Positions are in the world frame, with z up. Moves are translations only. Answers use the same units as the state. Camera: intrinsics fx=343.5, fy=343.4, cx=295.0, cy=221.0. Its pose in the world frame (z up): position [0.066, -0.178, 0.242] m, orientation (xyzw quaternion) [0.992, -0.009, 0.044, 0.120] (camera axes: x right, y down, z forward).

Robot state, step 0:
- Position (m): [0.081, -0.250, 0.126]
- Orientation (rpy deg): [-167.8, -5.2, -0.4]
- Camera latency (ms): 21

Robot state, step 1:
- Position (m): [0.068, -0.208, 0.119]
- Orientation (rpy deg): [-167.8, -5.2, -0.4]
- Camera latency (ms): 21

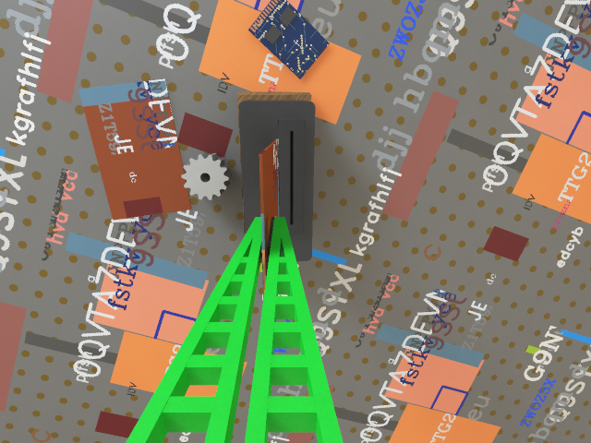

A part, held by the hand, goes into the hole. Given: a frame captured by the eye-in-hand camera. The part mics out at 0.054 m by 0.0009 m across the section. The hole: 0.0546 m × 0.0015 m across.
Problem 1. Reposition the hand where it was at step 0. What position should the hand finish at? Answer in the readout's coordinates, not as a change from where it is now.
[0.081, -0.250, 0.126]

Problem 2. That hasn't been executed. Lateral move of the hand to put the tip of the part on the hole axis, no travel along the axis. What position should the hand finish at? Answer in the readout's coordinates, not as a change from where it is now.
[0.077, -0.206, 0.119]

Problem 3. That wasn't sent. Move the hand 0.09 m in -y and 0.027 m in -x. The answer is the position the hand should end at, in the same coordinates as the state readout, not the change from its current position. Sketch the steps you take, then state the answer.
Now at [0.068, -0.208, 0.119]
Move by [-0.027, -0.090, 0.000]
x: 0.068 - 0.027 = 0.041
y: -0.208 - 0.090 = -0.298
z: 0.119 + 0.000 = 0.119
So: [0.041, -0.298, 0.119]
